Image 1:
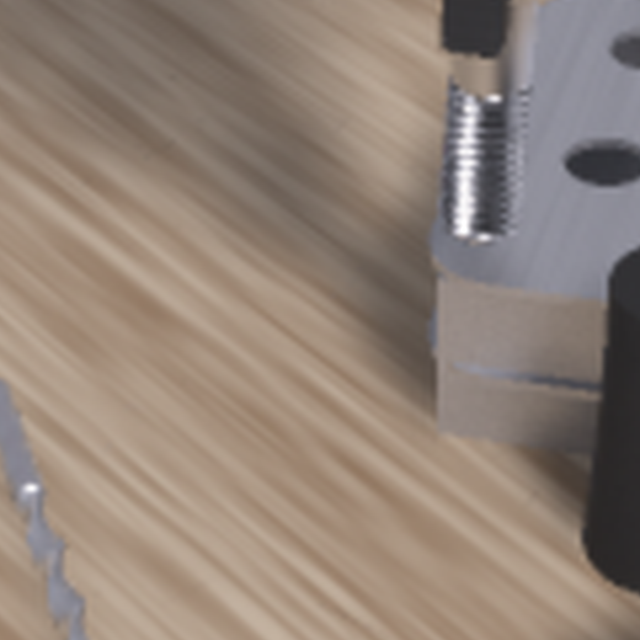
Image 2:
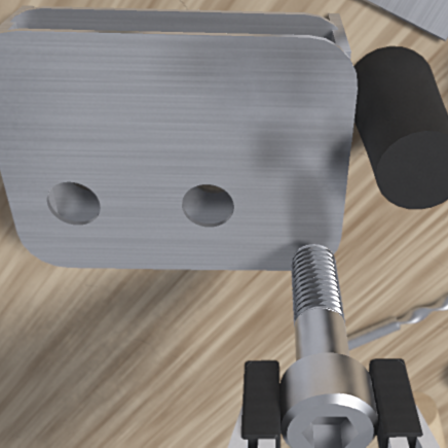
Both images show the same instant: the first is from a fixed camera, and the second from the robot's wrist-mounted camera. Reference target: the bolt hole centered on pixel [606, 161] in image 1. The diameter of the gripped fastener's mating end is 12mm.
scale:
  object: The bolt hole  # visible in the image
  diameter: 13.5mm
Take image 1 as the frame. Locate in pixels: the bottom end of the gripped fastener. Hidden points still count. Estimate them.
(477, 220)
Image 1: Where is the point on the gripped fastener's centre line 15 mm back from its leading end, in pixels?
(485, 133)
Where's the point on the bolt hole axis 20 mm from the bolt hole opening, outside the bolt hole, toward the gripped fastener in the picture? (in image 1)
(610, 49)
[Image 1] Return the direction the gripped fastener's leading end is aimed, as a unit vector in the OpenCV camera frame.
[-0.11, 0.90, 0.43]
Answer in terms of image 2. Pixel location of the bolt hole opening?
(208, 206)
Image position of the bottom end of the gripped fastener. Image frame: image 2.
(313, 261)
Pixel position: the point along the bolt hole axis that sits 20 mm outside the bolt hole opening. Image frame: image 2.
(200, 256)
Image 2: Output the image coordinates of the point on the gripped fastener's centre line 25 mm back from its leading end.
(319, 327)
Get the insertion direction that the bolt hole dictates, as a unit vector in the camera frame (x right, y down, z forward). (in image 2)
[-0.01, -0.56, 0.83]
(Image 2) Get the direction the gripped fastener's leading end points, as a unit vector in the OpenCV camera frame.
[-0.01, -0.51, 0.86]
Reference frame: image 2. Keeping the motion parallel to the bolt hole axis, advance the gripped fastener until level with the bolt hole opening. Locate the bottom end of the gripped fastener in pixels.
(311, 248)
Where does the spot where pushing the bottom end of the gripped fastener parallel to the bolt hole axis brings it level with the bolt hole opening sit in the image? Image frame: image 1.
(477, 251)
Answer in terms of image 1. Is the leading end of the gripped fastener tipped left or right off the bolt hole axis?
left
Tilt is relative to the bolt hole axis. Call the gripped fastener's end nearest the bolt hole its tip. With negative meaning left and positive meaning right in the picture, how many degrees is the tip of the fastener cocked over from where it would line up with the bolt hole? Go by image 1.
-3°
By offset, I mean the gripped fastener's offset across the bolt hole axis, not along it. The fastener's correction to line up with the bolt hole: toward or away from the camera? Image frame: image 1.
Away
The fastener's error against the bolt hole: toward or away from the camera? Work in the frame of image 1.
Toward
